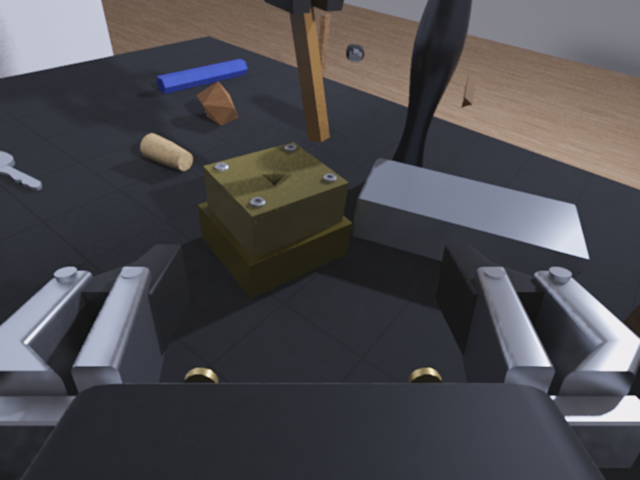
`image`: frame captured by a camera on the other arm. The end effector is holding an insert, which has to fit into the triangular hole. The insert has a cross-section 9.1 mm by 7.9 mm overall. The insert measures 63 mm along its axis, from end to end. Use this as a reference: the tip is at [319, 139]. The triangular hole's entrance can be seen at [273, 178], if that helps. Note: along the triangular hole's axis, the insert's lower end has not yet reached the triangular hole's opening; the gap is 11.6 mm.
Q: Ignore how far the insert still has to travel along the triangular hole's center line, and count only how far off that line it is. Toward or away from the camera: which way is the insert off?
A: Away from the camera
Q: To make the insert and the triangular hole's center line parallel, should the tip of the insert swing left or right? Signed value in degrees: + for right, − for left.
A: -13
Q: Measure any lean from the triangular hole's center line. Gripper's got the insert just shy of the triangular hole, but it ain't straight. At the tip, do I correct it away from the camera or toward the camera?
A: Away
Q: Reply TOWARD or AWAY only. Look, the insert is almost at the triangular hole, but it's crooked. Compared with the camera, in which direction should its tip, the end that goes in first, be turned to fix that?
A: AWAY
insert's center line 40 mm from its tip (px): [304, 30]
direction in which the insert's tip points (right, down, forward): [0.14, 0.90, 0.42]
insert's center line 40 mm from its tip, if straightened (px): [330, 33]
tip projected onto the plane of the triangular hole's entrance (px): [317, 164]
